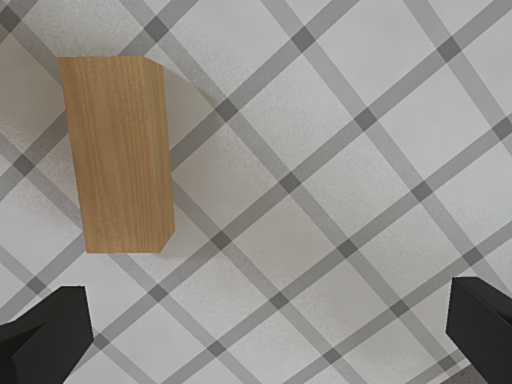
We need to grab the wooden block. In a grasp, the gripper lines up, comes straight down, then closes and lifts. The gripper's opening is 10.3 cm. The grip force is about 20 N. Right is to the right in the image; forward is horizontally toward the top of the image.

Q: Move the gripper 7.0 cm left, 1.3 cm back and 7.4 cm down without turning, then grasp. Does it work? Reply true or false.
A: true

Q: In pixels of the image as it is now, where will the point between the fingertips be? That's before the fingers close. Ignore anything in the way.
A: (128, 246)
